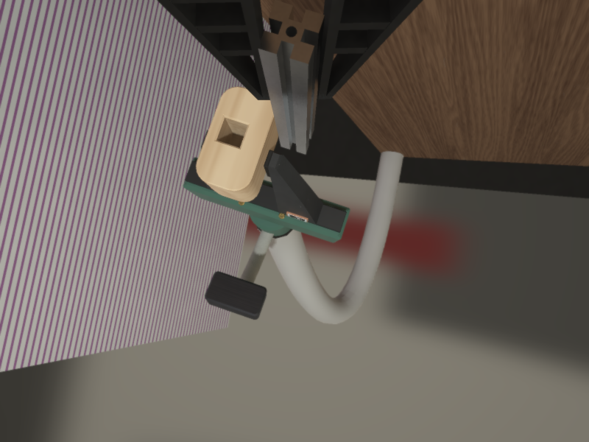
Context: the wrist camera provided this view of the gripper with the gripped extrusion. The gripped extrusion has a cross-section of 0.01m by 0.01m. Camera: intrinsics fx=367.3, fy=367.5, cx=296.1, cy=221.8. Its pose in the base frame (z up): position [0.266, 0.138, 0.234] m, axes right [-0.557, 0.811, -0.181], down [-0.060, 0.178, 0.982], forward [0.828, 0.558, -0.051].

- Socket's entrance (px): [232, 131]
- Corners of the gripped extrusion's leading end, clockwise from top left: [289, 122], [313, 130], [305, 154], [281, 146]
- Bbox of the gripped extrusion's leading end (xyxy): [281, 122, 313, 154]
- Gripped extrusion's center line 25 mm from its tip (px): [296, 116]
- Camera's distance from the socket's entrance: 16.0 cm
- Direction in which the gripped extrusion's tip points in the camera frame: [0.02, 0.05, 1.00]
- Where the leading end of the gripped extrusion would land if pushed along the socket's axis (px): [297, 147]
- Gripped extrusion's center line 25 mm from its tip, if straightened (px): [297, 112]
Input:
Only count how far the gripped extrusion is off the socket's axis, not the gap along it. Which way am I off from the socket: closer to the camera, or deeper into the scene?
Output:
Closer to the camera.
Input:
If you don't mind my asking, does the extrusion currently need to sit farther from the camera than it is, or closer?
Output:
farther
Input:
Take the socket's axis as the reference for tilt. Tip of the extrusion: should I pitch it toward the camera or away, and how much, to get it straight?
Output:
Toward, 3°
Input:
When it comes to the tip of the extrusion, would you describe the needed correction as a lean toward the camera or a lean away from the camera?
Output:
Toward
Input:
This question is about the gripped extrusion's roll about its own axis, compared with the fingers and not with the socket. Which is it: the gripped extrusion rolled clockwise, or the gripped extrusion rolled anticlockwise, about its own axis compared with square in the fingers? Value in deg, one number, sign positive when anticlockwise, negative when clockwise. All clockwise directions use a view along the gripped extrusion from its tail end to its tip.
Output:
-19
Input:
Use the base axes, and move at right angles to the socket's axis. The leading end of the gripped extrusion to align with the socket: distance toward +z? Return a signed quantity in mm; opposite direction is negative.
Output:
-1
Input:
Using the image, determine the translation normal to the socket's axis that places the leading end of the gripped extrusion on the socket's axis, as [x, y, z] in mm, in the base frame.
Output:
[16.2, -22.8, -1.4]
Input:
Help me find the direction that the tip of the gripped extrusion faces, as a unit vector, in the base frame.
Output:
[0.81, 0.58, 0.00]
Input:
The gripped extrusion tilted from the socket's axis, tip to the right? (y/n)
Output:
Yes
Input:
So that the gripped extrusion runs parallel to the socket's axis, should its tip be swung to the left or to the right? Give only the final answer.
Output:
Left
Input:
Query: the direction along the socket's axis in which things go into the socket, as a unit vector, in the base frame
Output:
[0.81, 0.58, 0.05]
